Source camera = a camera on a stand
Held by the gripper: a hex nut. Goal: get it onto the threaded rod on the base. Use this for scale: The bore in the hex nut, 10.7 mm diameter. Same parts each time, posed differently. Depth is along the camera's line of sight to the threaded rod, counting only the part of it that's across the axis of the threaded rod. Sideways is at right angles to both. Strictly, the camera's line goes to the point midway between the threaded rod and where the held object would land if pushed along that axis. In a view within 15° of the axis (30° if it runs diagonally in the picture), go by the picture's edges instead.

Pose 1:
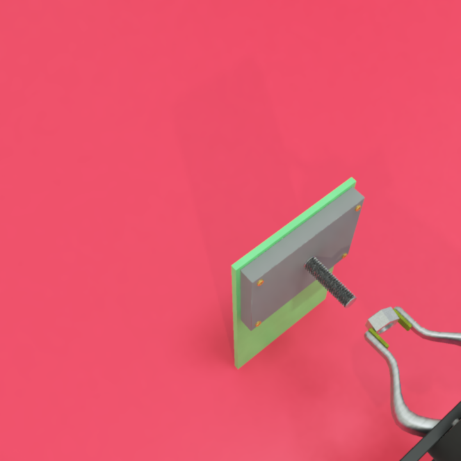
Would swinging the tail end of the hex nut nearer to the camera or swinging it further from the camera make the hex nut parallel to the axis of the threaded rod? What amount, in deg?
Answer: 3° further
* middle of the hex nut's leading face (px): (377, 315)
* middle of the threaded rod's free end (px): (351, 303)
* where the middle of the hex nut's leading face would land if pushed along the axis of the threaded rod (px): (355, 294)

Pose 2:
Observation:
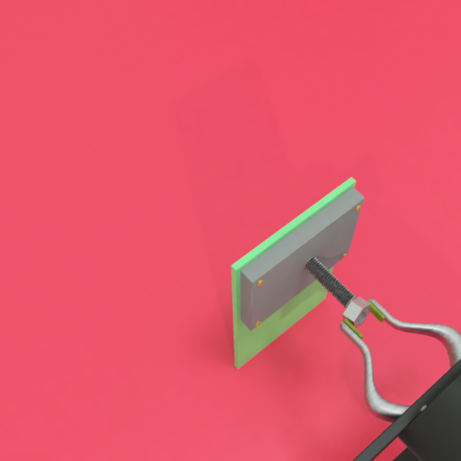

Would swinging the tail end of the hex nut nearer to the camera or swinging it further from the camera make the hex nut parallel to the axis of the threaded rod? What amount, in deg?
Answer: 7° further
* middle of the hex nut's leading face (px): (350, 309)
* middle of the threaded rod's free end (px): (351, 303)
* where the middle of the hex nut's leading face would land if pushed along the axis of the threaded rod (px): (347, 306)

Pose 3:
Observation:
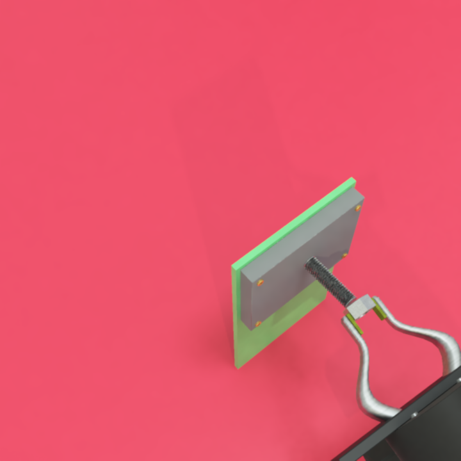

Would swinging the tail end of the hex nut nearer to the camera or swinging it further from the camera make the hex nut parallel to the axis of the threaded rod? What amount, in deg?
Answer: 6° nearer
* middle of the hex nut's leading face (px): (354, 302)
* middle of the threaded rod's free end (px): (351, 303)
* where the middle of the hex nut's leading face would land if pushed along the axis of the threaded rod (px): (352, 300)

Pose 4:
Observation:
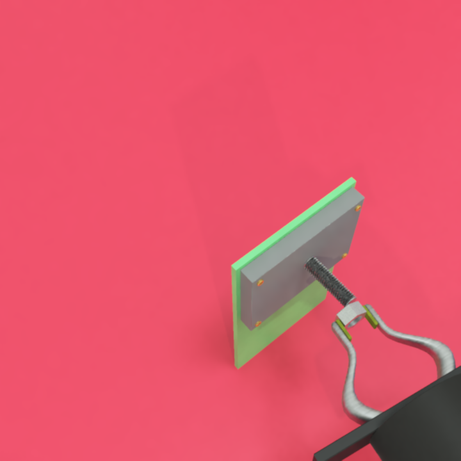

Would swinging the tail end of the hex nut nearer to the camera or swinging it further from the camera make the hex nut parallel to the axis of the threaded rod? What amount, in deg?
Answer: 3° further
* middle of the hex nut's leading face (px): (346, 310)
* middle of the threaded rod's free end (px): (351, 303)
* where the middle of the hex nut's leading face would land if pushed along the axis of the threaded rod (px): (344, 308)

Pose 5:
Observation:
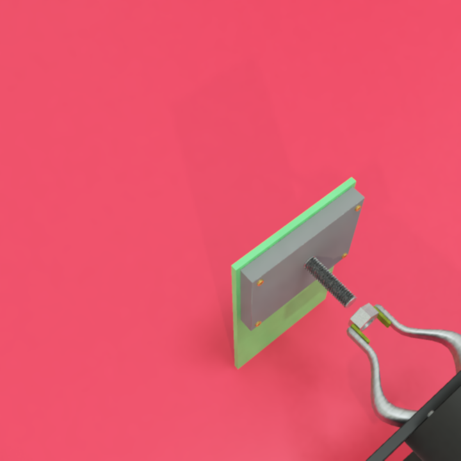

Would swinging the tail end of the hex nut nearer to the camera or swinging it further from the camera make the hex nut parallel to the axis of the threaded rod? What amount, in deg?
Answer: 0°
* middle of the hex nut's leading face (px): (358, 313)
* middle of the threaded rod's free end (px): (351, 303)
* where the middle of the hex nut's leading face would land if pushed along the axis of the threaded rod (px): (350, 305)

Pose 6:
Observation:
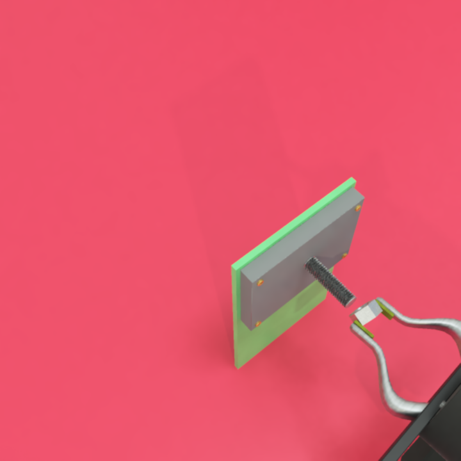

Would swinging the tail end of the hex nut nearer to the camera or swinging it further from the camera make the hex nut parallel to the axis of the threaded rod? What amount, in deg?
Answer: 17° nearer
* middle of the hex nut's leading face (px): (361, 307)
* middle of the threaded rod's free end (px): (351, 303)
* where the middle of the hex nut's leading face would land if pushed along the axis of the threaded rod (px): (354, 300)

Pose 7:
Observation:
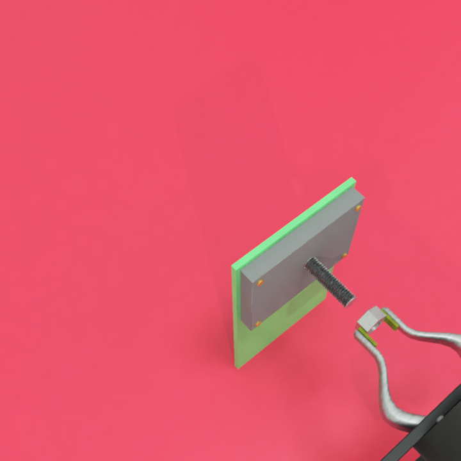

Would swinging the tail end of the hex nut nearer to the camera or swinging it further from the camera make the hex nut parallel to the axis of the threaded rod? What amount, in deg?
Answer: 0°
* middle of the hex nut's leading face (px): (365, 316)
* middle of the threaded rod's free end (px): (351, 303)
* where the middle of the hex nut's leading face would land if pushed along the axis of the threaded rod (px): (351, 303)

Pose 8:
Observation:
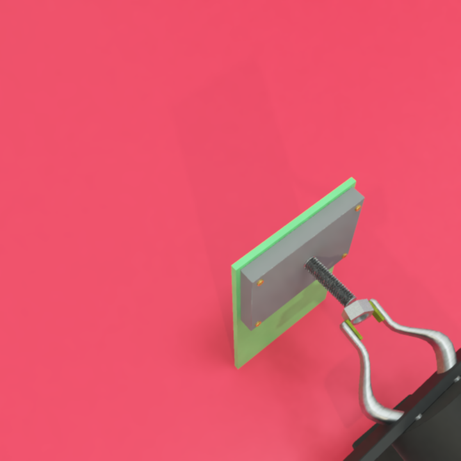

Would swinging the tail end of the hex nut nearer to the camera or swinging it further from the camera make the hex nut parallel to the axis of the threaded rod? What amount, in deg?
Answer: 5° further
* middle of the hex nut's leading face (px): (353, 306)
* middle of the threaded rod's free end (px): (351, 303)
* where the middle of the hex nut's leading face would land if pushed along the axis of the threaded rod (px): (351, 303)
